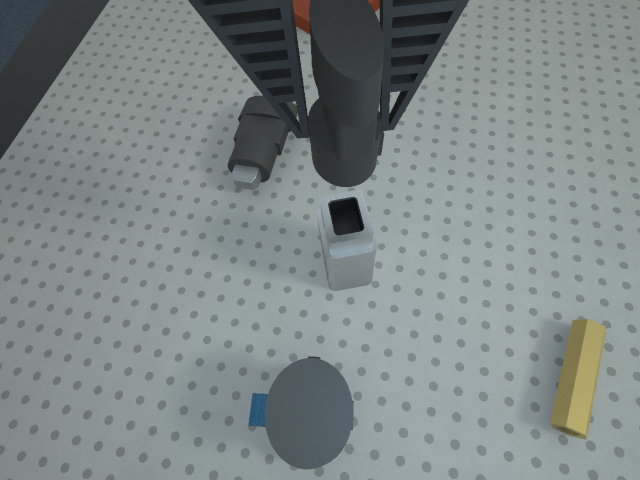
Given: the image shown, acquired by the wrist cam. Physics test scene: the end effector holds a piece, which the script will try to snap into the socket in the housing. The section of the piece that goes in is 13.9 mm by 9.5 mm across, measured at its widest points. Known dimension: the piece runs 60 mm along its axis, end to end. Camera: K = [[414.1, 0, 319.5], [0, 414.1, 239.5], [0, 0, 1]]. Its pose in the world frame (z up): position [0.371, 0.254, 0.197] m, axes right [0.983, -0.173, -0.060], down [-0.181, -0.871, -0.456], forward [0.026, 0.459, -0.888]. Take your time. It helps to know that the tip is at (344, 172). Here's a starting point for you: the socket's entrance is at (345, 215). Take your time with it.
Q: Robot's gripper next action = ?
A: Tilt the piece's back end 3 degrees to the far side, pivoting on its tip. Twist it 2 degrees clockwise, as seen from its back end. Move the piece 2.7 mm to the near side. Then push it straight in.
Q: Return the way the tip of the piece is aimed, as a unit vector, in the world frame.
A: [0.00, 0.06, -1.00]
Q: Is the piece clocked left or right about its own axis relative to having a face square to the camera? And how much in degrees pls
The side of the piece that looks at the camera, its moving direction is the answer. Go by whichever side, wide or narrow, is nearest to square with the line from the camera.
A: 14 degrees right
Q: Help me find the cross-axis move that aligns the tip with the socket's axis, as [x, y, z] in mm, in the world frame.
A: [0.0, -2.7, 0.0]
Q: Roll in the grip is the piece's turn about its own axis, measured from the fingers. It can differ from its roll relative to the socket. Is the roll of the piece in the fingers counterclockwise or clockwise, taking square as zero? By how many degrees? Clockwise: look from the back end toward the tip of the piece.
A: 11 degrees counterclockwise
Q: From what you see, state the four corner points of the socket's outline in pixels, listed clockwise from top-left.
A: (328, 202), (355, 197), (363, 229), (335, 234)
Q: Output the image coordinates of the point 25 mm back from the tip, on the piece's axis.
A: (344, 126)
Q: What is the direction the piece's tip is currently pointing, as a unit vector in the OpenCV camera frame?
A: [0.05, 0.41, 0.91]
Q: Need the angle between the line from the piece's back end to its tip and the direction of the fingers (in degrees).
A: 19
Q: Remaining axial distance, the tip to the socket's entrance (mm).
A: 26.2 mm
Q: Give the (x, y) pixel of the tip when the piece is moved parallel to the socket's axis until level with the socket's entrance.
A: (344, 210)
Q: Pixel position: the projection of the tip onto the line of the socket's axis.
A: (345, 178)
